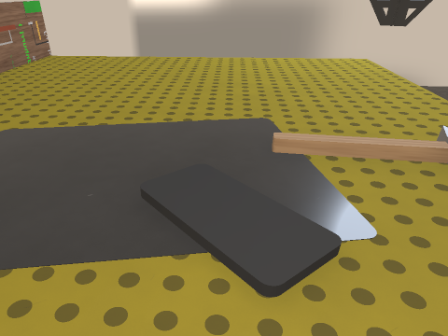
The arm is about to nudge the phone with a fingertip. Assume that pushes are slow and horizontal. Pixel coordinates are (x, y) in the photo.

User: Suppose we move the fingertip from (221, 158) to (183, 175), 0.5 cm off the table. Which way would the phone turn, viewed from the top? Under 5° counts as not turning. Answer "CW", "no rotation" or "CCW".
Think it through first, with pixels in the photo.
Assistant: In the photo, it goes mostly left.
The center of mass is at (227, 213).
The push's line passes above the center of mass.
Pushing left, above the center of mass, turns it counterclockwise.
Answer: CCW
